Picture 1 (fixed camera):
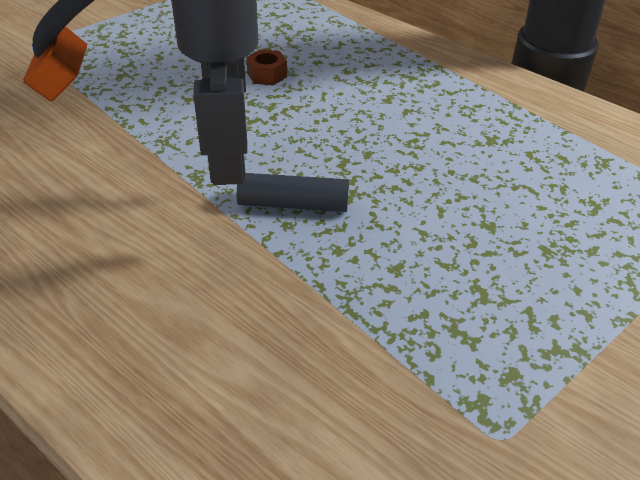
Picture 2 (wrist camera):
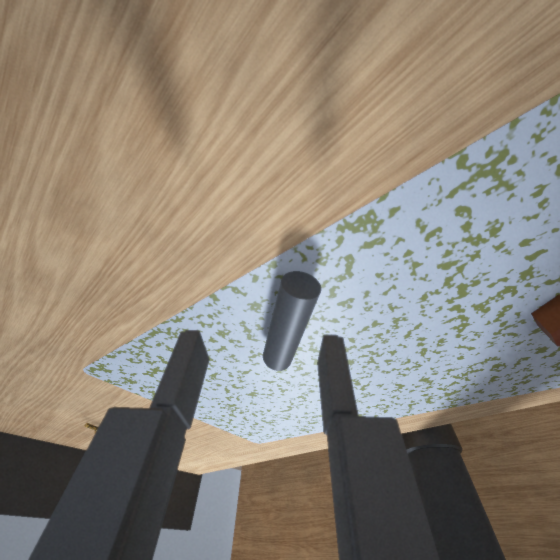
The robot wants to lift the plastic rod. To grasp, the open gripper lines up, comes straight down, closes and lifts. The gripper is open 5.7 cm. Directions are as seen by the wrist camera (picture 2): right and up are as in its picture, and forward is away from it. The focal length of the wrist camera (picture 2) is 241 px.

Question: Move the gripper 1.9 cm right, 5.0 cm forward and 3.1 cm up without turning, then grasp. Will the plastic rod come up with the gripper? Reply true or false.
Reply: true

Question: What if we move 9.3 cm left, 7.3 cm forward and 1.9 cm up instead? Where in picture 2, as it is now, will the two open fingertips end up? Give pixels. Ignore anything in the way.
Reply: [117, 297] and [187, 299]

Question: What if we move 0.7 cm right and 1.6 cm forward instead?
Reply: [226, 337] and [326, 341]
